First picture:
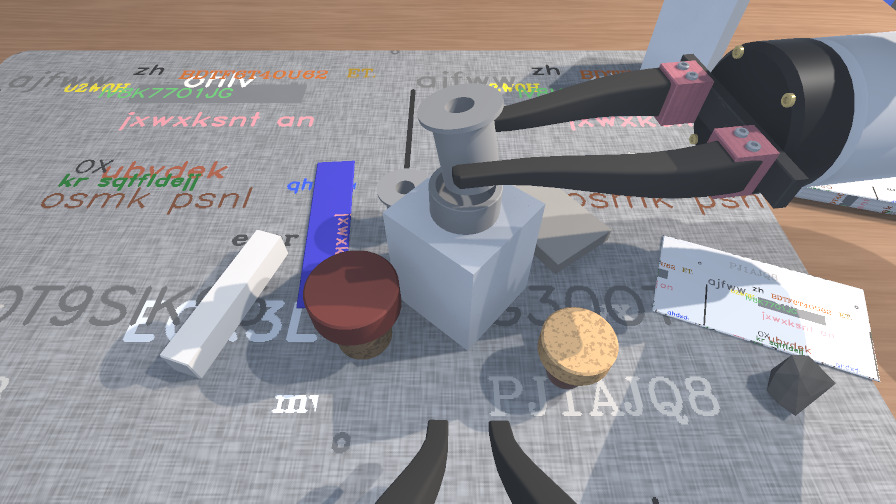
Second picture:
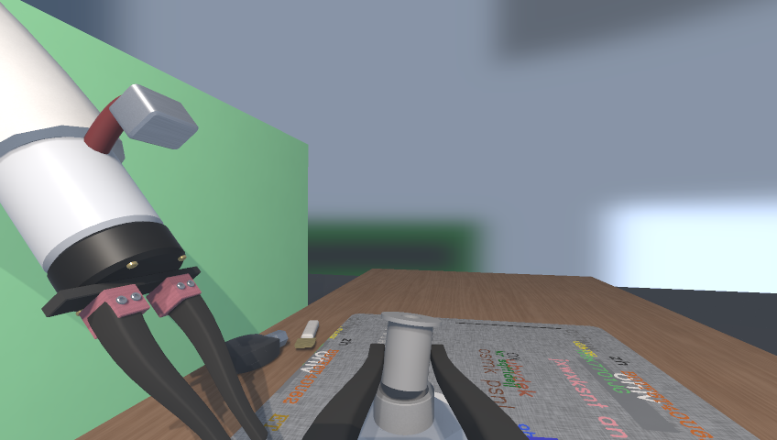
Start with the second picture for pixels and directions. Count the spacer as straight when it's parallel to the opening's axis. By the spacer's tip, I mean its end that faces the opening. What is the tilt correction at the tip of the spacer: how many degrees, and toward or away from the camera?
9.4° away from the camera
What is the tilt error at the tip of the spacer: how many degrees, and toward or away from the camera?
9.4° toward the camera
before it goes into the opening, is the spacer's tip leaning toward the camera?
yes
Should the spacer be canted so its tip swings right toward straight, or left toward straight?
Right
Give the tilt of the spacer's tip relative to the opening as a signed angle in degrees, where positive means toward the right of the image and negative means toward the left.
-6.4°
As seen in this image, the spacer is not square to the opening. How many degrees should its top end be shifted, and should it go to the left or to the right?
6.4 degrees, to the left
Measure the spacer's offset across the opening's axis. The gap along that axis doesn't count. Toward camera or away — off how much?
2.5 mm toward the camera.
